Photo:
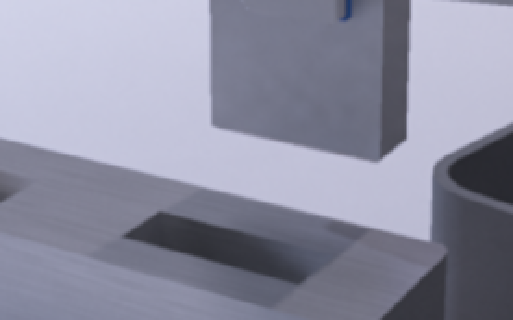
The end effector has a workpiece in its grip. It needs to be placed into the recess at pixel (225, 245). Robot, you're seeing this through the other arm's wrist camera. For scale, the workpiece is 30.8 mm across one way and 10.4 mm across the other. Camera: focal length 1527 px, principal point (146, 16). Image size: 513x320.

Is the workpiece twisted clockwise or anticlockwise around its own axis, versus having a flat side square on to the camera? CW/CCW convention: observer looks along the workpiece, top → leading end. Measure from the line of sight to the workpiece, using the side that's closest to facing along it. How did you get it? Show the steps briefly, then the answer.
Across its leading end, its midline runs from (230, 120) to (388, 154)
Square to the camera, that would run from (219, 135) to (396, 138)
So it's rolled about 27° clockwise
So: Clockwise
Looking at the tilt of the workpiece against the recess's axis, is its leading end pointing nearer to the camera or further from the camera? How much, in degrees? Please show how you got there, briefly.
If it were straight, the workpiece would be seen about 68° from end-on
It's seen about 68° from end-on
Its top leans 68 - 68 = 0°
So: 0°
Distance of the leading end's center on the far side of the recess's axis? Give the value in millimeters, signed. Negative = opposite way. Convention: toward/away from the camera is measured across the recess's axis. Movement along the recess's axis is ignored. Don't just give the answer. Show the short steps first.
Leading end at (307, 136), recess at (225, 245)
Gap along the axis ≈ 10.4 mm
Pushed straight in, it lands at (306, 194)
Its miss has a component of 52.4 px further from the camera
Scale that way ≈ 2.66 px/mm
Offset = 52.4 / 2.66 = 19.7 mm
So: 19.7
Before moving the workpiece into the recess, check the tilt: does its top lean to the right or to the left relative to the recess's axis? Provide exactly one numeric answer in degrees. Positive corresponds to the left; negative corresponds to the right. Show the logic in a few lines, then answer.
Leading end at (307, 136)
10 mm back along its center line: (307, 79)
If it were straight, that would be at (308, 79)
The difference has a component of 0.1 px to the left
At about 6.16 px/mm, that's 0.1 / 6.16 = 0.0 mm
Its top leans asin(0.0 / 10) = 0° that way
So: 0
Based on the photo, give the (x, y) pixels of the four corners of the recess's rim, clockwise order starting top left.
(120, 236), (159, 210), (333, 255), (299, 285)
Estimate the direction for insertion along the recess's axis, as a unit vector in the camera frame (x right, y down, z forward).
[0.02, 0.95, 0.30]
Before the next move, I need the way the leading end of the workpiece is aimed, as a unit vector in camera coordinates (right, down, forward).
[0.02, 0.95, 0.30]
